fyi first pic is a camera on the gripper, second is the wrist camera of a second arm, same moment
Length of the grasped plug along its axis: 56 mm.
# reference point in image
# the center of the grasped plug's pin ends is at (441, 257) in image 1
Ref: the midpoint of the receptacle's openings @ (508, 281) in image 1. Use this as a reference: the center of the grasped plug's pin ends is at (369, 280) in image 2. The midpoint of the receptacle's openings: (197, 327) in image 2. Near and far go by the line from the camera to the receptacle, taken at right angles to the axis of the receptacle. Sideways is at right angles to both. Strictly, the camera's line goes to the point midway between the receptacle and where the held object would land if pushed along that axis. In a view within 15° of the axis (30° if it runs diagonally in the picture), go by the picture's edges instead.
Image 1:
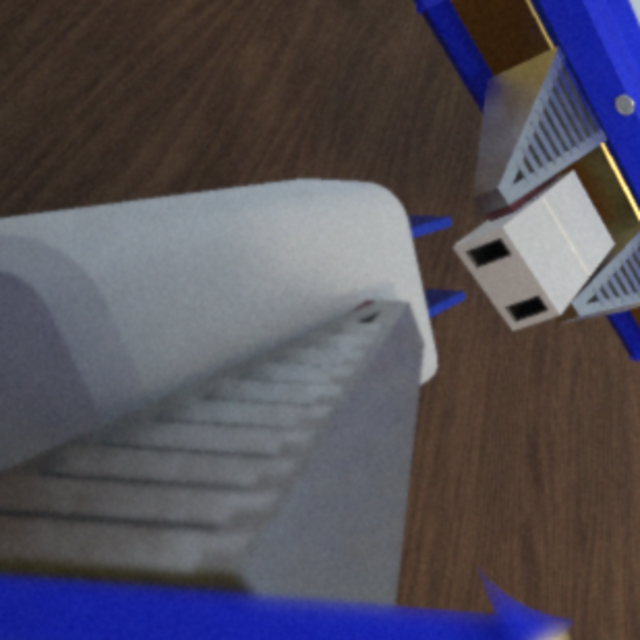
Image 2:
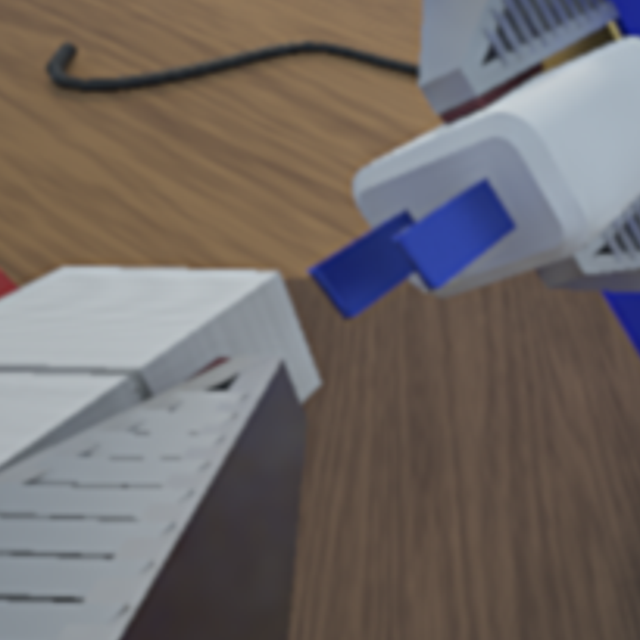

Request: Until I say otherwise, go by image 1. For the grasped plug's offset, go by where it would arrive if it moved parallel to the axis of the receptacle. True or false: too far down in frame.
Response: False

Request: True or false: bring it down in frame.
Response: True
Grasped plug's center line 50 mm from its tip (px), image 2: (586, 129)
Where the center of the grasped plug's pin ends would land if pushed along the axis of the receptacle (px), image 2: (309, 330)
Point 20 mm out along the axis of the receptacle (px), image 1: (454, 334)

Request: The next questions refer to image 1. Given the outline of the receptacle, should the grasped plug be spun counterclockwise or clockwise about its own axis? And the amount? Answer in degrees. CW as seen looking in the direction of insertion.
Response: Counterclockwise, 22°

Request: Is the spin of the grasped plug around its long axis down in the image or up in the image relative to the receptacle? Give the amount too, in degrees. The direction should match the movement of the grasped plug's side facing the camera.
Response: Down, 22°
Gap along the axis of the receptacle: 11 mm

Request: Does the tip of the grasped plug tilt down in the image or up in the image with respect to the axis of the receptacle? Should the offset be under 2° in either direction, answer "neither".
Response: Down
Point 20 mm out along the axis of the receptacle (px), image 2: (315, 246)
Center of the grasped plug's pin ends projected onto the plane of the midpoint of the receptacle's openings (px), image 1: (474, 233)
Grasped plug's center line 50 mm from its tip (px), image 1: (112, 383)

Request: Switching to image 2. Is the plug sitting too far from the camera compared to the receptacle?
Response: No

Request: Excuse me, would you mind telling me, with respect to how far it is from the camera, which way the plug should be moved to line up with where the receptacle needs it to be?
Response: Farther from the camera

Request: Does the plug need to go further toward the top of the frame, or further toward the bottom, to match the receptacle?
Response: Further toward the top

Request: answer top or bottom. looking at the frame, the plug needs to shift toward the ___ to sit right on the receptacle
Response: top
